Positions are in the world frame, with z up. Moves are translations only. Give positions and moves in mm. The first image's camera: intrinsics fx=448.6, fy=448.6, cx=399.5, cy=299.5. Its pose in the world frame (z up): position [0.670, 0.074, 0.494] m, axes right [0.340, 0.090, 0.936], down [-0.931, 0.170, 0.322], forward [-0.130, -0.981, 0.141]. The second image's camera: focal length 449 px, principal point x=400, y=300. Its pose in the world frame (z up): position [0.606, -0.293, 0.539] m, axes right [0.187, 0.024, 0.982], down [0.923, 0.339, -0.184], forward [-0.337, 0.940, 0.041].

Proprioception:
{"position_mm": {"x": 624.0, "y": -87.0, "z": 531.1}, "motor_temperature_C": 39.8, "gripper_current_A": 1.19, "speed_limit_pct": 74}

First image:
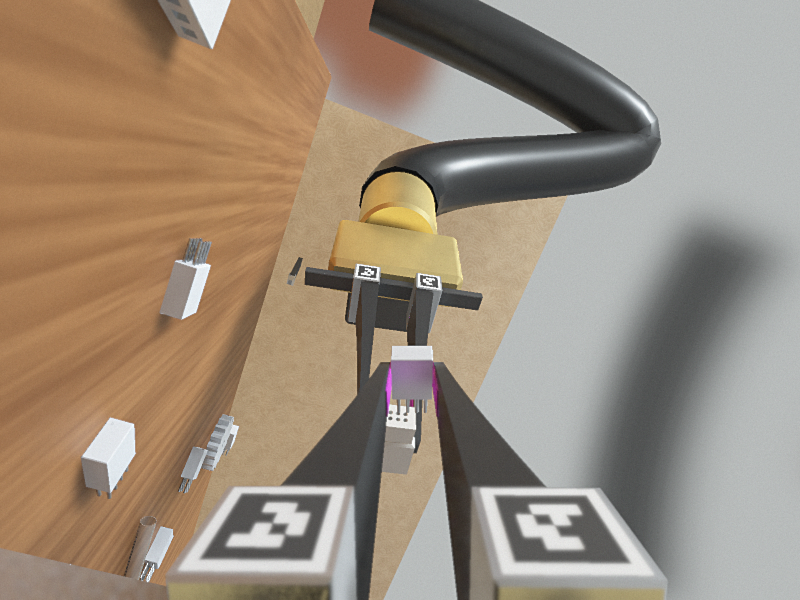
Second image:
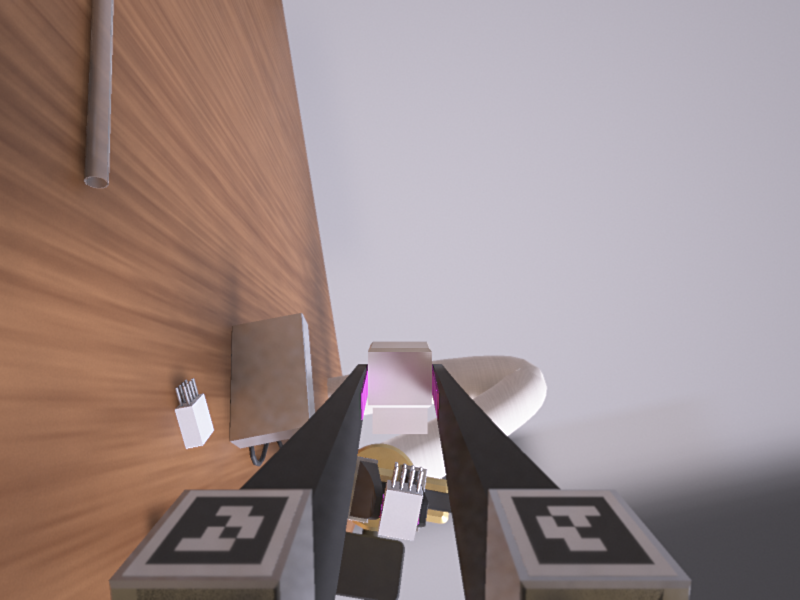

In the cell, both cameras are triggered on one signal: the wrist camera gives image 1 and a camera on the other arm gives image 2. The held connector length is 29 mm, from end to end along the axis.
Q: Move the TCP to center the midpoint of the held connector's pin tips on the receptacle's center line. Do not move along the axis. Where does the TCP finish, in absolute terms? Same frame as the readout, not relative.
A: {"x": 629.7, "y": -101.4, "z": 526.5}
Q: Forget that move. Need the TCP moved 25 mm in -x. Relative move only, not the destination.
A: {"x": -25.0, "y": 0.0, "z": 0.0}
